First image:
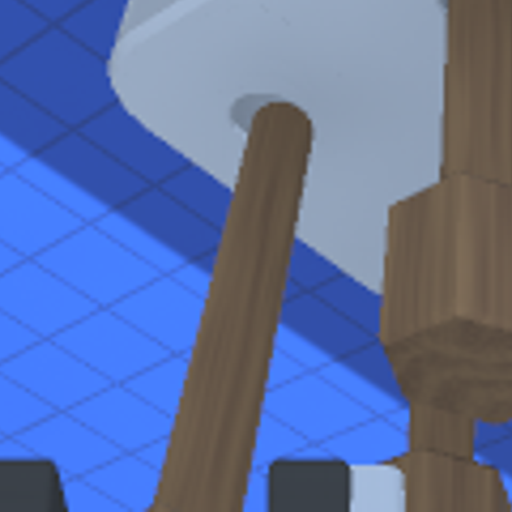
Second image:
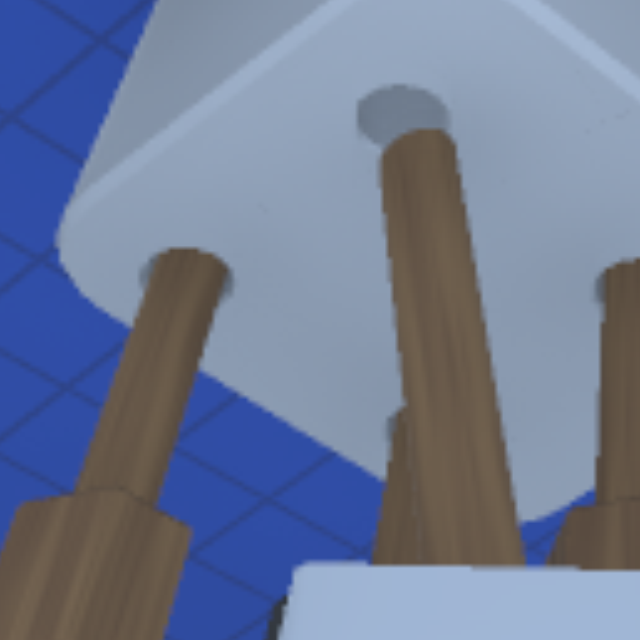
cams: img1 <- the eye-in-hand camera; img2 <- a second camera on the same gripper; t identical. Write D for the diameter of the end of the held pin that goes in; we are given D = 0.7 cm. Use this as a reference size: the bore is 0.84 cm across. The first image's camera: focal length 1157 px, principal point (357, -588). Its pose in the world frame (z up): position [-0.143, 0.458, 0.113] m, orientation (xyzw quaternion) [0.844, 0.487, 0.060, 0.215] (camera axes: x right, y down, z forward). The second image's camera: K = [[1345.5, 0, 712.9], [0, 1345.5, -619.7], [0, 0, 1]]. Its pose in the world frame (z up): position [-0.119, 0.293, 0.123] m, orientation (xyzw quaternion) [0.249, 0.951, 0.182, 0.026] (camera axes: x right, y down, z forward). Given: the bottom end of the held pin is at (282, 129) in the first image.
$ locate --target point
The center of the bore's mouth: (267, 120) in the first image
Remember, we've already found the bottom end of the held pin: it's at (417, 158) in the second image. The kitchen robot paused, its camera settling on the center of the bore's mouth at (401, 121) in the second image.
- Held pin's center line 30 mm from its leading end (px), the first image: (221, 401)
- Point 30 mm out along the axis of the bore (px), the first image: (207, 447)
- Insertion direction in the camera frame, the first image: [0.11, -0.42, 0.90]
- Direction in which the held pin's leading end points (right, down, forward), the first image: [0.11, -0.16, 0.98]
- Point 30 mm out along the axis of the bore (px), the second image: (327, 486)
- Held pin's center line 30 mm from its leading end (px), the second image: (466, 515)
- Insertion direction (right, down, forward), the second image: [-0.04, -0.36, 0.93]
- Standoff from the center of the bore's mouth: 2 mm
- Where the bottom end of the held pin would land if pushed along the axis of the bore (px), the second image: (421, 138)
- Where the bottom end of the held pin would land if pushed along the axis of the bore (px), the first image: (285, 111)

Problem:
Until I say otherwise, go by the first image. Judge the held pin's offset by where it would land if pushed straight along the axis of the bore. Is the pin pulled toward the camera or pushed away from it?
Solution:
pulled

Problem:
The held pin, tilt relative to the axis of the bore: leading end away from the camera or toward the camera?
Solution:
Away

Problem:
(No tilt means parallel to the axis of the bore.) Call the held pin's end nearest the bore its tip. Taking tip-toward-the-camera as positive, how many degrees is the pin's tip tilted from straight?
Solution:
-16 degrees

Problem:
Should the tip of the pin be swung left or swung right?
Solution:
It should be swung left.

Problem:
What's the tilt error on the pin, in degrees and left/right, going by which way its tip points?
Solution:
2° right

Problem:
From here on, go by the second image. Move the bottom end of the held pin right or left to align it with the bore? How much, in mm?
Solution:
Left, 2 mm

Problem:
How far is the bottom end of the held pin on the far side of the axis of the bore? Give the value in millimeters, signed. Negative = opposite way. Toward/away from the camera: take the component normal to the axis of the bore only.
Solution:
2

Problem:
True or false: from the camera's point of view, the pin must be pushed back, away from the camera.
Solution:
False
